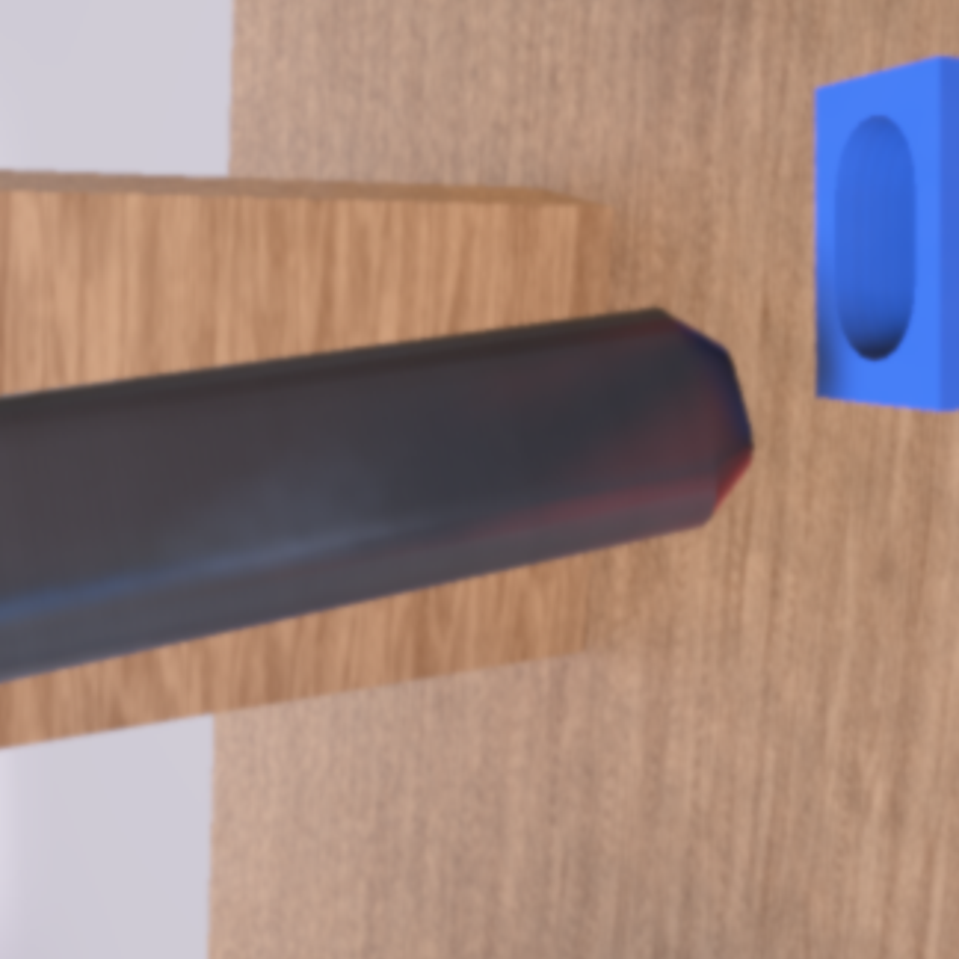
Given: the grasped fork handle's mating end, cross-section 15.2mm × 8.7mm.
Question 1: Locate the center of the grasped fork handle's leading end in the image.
[729, 407]

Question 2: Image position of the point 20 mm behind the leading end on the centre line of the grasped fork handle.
[437, 459]

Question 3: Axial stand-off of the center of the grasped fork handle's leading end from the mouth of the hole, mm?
11 mm

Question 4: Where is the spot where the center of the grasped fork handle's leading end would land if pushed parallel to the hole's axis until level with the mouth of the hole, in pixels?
[869, 401]

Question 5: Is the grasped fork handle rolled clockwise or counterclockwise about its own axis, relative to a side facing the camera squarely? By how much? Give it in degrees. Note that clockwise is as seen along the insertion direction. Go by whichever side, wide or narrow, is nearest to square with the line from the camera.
11.8 deg counterclockwise

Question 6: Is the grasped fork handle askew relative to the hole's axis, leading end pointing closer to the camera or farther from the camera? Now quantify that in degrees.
0.4 deg farther

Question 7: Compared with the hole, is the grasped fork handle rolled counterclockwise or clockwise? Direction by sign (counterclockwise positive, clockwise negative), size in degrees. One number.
19.5

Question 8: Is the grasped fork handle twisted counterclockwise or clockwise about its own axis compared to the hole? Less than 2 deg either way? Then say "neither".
Counterclockwise

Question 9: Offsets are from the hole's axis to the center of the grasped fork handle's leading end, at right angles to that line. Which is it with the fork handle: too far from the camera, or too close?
Too far from the camera, 1 mm.

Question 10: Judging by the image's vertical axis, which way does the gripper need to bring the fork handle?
Up

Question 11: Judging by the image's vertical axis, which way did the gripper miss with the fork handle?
Down

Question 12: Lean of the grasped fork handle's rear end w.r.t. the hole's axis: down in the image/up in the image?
Down

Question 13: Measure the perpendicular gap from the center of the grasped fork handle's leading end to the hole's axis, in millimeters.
12
